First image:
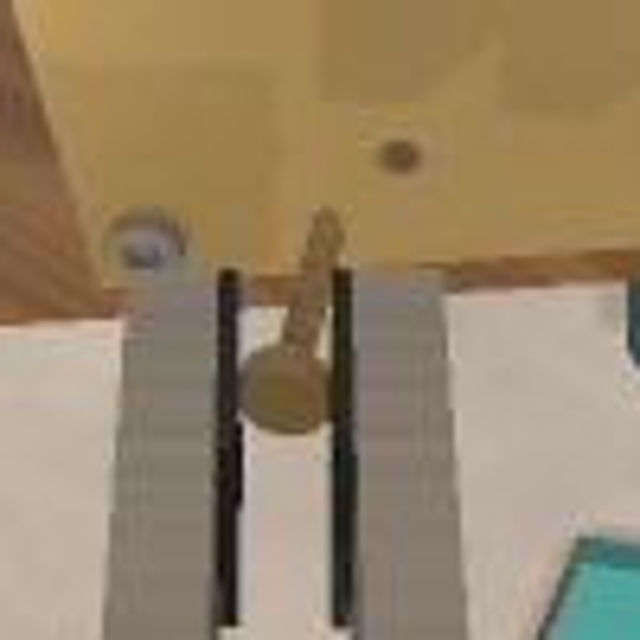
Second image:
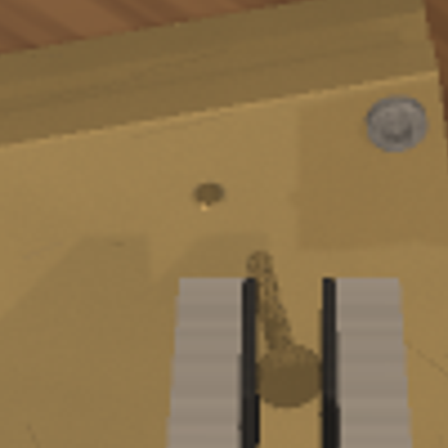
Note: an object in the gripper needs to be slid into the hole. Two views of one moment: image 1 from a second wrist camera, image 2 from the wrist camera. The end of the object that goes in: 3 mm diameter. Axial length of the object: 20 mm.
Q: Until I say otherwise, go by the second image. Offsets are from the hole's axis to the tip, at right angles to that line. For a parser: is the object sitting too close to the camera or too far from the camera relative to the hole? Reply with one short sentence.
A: It is too far from the camera.

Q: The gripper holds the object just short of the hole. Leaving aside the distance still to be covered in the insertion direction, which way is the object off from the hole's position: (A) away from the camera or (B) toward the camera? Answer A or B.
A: A

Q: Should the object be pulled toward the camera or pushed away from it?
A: pulled

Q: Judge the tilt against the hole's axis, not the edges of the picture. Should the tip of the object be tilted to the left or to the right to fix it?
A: The tip should be tilted to the right.

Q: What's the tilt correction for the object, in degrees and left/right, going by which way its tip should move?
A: 8° right

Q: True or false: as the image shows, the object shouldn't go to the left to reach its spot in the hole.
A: False
